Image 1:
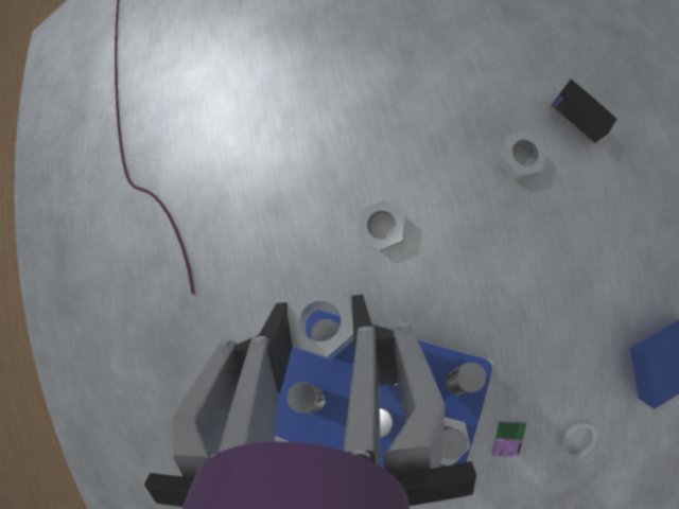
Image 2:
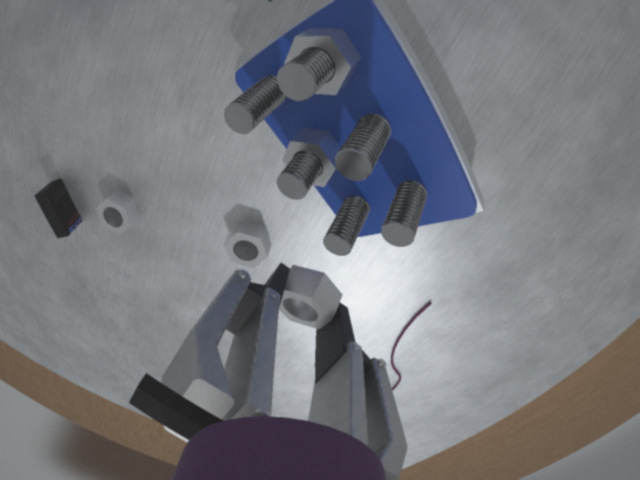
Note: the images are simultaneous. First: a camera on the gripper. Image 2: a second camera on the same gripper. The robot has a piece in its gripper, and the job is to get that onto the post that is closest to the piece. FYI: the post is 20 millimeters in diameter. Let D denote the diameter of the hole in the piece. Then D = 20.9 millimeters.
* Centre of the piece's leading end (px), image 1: [324, 327]
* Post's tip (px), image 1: [325, 333]
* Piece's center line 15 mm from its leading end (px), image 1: [320, 321]
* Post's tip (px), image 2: [336, 246]
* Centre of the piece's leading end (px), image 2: [312, 286]
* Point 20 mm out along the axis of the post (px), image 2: [324, 270]
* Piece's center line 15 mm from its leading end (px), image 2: [301, 307]
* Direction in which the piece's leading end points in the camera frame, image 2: [0.37, -0.70, 0.61]
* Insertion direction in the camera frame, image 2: [0.38, -0.72, 0.58]
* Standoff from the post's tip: 36 mm
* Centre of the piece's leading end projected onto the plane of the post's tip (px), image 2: [335, 240]
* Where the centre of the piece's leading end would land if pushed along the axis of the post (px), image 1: [331, 339]
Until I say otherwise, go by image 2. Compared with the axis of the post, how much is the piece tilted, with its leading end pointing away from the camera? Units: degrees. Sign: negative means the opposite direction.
2
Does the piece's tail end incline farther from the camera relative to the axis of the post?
No
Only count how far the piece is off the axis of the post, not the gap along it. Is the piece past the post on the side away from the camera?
No
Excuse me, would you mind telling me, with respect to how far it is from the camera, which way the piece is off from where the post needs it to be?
Too near the camera
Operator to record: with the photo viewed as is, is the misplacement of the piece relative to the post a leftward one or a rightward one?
Leftward
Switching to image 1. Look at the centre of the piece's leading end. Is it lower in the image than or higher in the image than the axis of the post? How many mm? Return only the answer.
Lower, 4 mm
